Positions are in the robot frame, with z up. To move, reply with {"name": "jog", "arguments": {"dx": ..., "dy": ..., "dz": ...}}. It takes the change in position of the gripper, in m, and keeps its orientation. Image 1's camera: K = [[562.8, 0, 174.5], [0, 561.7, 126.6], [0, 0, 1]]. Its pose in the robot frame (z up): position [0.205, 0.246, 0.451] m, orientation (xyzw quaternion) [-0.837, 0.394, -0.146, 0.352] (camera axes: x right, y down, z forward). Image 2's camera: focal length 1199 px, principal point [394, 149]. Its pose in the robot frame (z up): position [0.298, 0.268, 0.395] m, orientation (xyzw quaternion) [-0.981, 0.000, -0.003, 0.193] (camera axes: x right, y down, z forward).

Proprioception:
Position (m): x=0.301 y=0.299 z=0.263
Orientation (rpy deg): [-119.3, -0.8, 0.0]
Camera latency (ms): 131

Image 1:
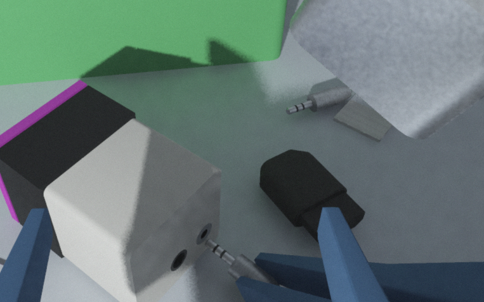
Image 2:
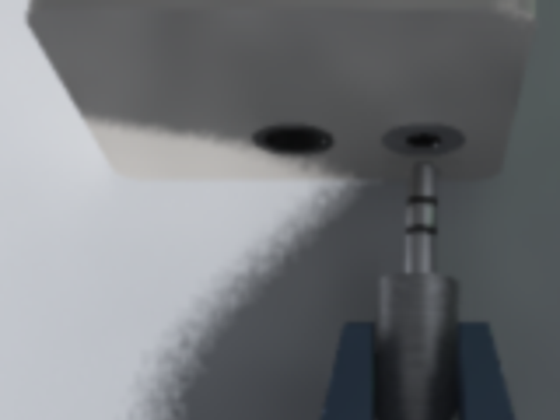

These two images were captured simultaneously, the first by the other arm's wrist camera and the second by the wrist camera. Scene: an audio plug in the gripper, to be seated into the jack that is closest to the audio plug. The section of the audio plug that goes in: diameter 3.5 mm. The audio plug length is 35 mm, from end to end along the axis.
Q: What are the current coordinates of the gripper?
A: x=0.301 y=0.299 z=0.263

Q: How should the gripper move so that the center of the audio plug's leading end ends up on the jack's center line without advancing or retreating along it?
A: {"name": "jog", "arguments": {"dx": 0.000, "dy": 0.000, "dz": 0.004}}
